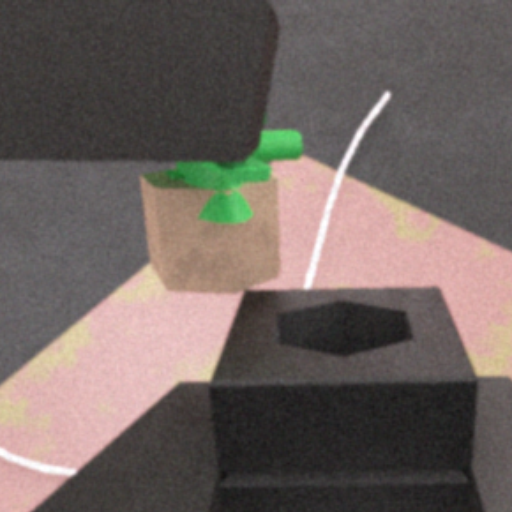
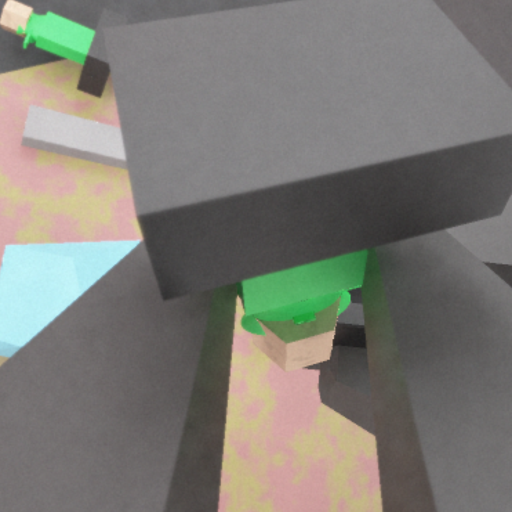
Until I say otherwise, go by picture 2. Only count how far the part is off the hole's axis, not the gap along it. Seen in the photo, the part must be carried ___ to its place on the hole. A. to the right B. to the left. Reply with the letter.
A
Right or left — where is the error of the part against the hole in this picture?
Left
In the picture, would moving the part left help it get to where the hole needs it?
No
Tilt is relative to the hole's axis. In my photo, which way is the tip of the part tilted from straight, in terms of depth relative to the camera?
Toward the camera
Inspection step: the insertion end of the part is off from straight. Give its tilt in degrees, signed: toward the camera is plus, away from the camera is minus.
1.7°
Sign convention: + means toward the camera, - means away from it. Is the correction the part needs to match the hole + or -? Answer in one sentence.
The correction is -.
